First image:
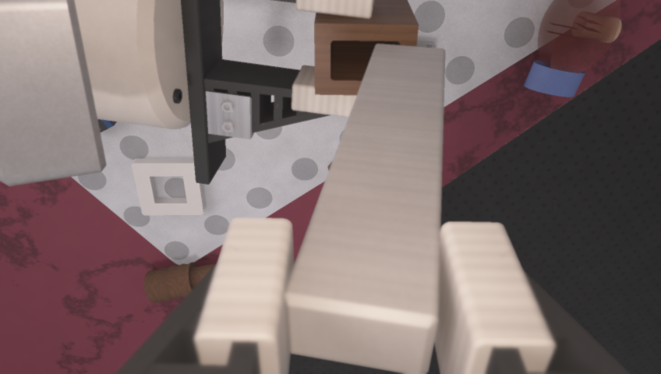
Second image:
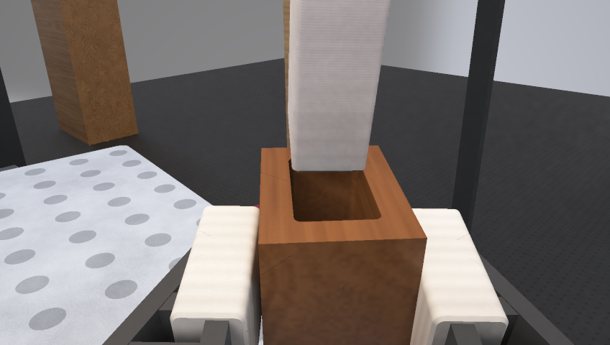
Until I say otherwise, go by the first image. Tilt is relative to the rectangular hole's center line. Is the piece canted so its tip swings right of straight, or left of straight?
Right
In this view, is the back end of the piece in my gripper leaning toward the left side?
Yes
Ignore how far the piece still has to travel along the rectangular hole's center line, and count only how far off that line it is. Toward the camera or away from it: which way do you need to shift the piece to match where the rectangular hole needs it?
Toward
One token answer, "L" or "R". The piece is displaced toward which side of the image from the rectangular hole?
R
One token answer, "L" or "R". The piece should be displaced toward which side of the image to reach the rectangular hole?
L
